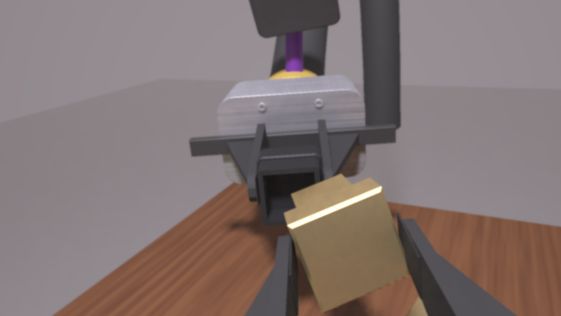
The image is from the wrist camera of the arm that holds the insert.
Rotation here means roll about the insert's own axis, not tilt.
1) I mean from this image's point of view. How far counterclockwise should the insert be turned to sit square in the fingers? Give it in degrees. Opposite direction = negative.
-12
